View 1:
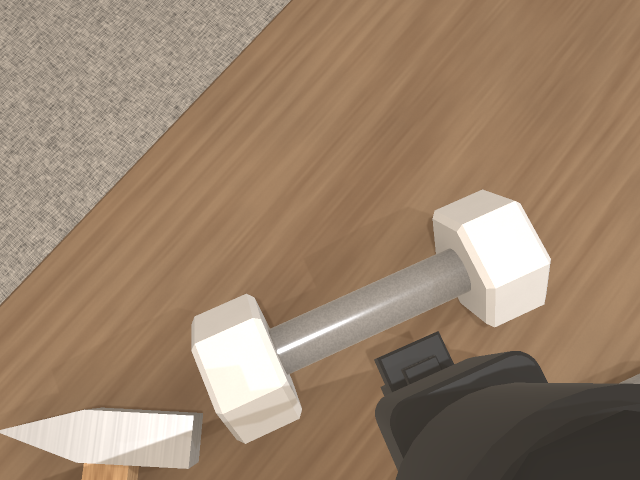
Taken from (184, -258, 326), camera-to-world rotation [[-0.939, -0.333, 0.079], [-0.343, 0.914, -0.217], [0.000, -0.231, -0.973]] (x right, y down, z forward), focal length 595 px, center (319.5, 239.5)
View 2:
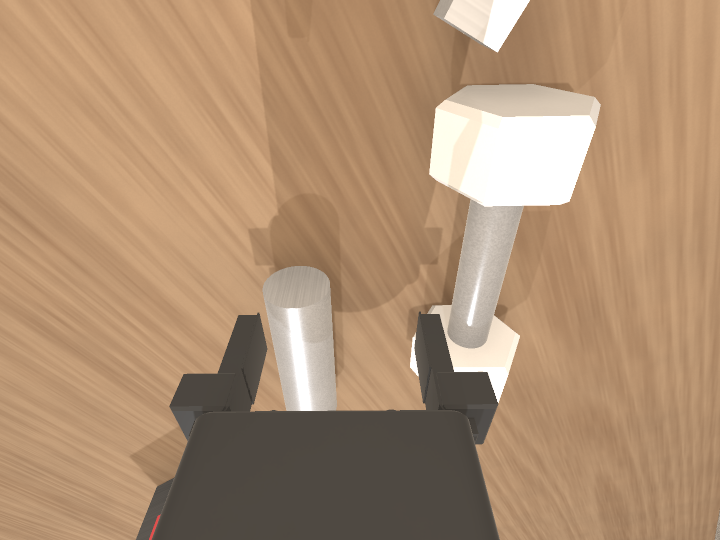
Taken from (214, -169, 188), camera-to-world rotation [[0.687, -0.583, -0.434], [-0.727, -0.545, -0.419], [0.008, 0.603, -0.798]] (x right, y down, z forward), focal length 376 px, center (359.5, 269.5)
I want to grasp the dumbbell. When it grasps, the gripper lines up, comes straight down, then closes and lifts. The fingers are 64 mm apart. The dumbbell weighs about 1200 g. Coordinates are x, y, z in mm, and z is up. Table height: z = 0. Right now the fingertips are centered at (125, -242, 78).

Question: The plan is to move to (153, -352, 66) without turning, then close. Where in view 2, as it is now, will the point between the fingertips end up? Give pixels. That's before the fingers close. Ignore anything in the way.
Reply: (529, 385)

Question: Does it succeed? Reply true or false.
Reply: false

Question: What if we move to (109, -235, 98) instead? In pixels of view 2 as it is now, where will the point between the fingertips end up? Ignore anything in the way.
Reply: (295, 381)

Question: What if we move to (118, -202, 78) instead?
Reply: (248, 288)
